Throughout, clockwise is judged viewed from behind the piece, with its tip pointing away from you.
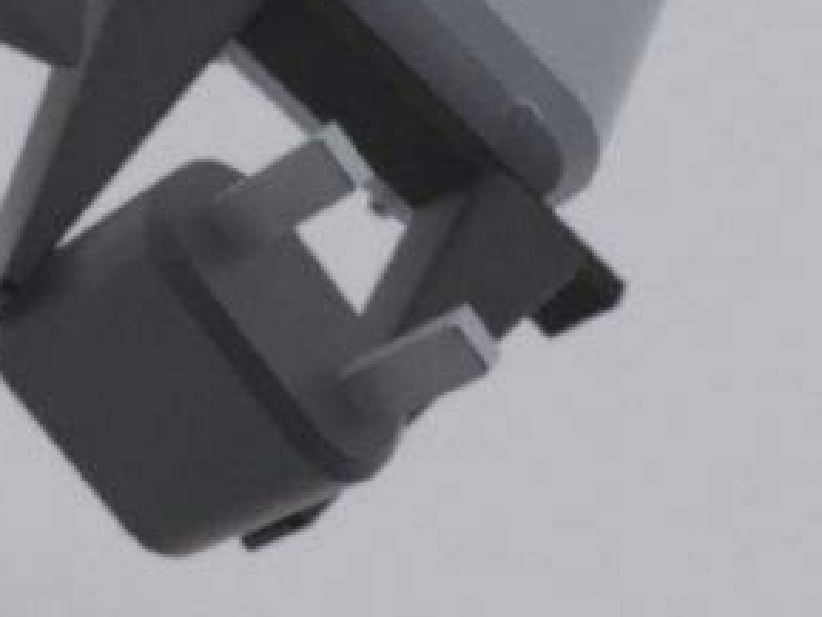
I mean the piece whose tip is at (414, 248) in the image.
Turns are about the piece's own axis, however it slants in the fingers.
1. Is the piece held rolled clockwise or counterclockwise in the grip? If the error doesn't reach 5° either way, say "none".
Counterclockwise

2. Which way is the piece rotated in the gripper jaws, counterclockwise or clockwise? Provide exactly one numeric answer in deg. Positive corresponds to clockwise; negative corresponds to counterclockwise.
-12
